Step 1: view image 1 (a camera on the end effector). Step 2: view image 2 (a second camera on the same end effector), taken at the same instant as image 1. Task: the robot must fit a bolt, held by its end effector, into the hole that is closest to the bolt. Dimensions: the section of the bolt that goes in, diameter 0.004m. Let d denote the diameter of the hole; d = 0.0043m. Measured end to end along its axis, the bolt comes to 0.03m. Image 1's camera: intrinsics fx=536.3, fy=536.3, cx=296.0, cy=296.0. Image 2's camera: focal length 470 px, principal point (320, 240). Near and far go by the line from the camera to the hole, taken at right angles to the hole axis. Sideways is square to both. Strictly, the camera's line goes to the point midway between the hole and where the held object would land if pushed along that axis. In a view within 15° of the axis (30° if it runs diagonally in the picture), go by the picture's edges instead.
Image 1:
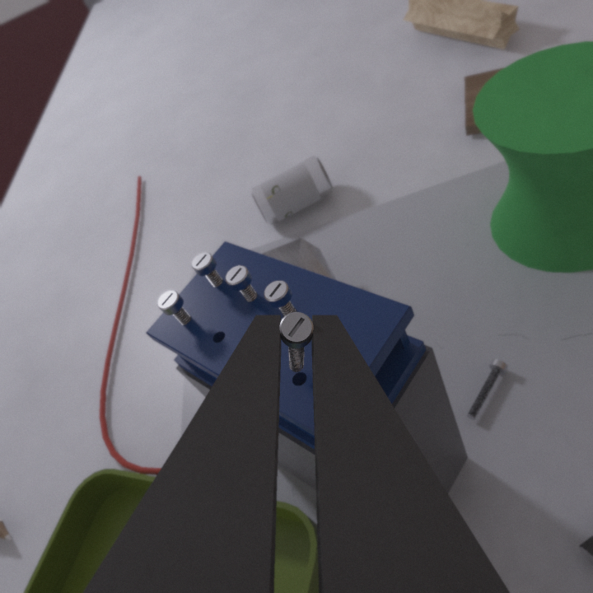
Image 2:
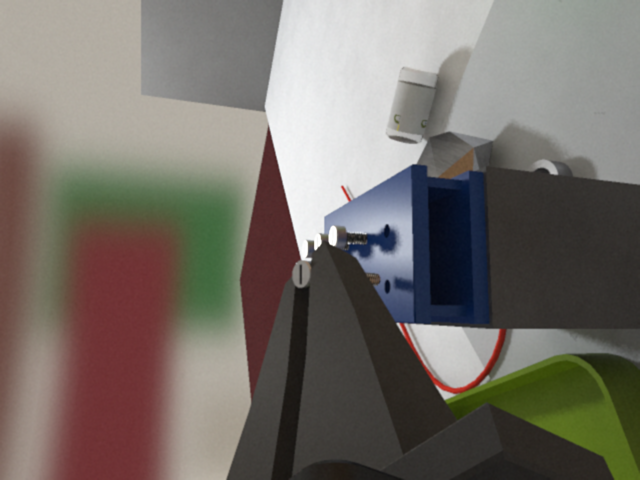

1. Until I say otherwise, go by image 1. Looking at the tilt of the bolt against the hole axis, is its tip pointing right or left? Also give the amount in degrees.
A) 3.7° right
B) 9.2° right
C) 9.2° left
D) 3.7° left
C
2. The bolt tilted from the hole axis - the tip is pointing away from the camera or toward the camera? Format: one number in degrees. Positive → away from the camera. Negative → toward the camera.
24.2
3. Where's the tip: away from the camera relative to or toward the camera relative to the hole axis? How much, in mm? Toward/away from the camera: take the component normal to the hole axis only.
1.9 mm away
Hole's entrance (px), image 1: (299, 378)
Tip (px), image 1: (296, 365)
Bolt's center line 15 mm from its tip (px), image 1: (296, 348)
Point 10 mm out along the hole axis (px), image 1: (286, 360)
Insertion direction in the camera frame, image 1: [0.35, 0.60, 0.72]
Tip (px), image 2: (375, 279)
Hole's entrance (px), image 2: (387, 286)
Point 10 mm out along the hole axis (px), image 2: (356, 285)
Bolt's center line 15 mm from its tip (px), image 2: (341, 277)
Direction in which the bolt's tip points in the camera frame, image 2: [0.73, 0.10, 0.68]
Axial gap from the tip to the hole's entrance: 3.2 mm
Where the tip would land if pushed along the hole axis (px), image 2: (385, 280)
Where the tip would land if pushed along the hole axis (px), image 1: (300, 371)
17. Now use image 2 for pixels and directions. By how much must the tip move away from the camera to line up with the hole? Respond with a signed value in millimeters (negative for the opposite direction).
-1.3
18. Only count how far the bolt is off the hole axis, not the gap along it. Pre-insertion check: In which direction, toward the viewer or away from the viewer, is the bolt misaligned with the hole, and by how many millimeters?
Away from the viewer, 1.3 mm
